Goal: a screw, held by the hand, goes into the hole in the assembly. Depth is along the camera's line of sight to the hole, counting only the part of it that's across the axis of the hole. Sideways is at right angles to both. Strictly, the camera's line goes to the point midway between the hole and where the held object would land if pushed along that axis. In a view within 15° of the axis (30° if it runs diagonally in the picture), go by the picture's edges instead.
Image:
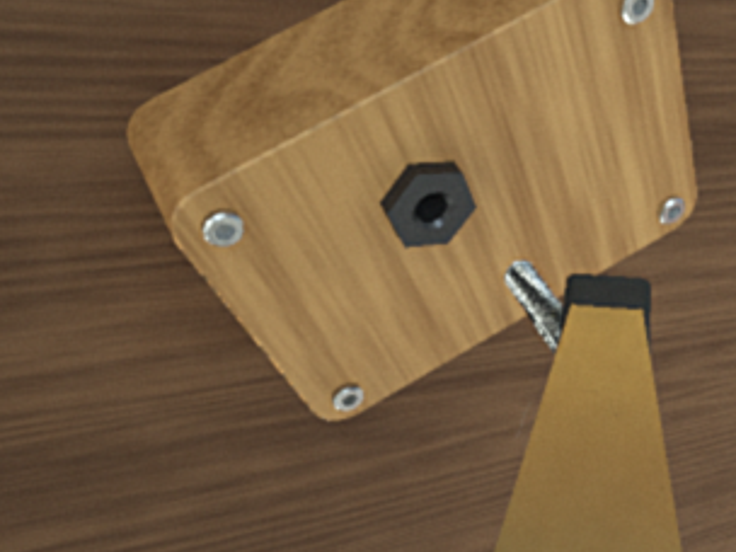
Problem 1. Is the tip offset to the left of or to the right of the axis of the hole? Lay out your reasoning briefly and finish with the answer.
Tip at (518, 272), hole at (433, 210)
Gap along the axis ≈ 16.6 mm
Pushed straight in, it lands at (459, 195)
Its miss has a component of 30.2 px to the right
Scale that way ≈ 7.73 px/mm
Offset = 30.2 / 7.73 = 3.9 mm
=> right
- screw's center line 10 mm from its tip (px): (555, 325)
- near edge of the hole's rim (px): (425, 200)
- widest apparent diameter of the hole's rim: 35 px
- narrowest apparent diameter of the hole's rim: 27 px
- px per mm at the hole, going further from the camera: 5.9
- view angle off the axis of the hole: 43 degrees
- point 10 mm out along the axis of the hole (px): (466, 257)
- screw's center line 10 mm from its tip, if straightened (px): (557, 325)
